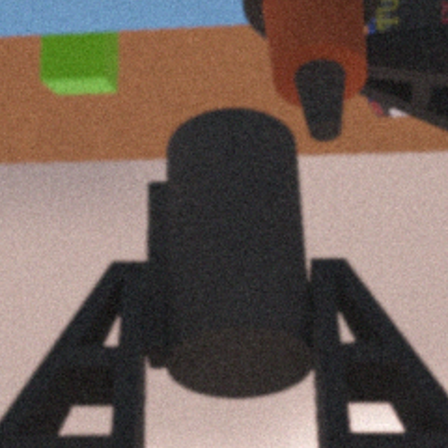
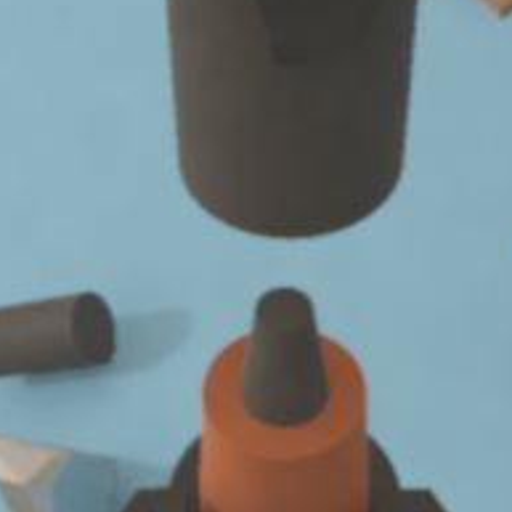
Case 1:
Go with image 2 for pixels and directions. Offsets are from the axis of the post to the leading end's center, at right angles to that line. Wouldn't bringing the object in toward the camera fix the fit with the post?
Yes
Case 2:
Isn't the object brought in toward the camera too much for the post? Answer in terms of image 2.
No
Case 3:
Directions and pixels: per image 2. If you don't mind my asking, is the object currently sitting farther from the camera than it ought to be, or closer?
farther
